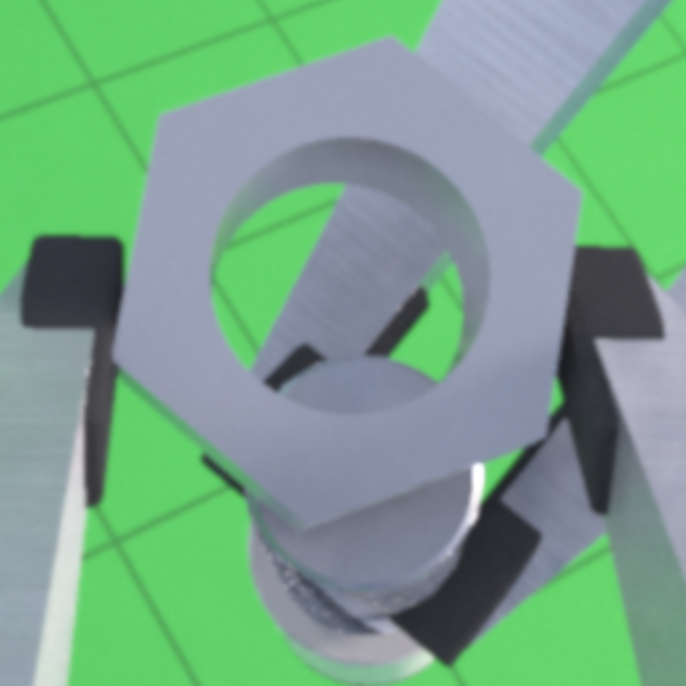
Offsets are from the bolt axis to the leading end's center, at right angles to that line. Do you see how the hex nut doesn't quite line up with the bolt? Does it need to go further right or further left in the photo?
It needs to go further right.
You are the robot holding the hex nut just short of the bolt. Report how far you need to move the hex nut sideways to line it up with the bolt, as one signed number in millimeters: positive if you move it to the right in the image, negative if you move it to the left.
+2.5 mm
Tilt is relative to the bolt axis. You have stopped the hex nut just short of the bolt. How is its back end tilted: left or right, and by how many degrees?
Right, 4°
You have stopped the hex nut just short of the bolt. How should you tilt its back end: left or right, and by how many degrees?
Left, 4°
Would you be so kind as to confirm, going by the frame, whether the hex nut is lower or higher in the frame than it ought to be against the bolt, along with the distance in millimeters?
Higher, 15.7 mm
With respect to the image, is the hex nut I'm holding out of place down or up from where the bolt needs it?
up
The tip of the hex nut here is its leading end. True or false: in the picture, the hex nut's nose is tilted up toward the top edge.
True
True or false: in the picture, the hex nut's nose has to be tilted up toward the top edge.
False
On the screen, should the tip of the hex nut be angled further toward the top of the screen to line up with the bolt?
No
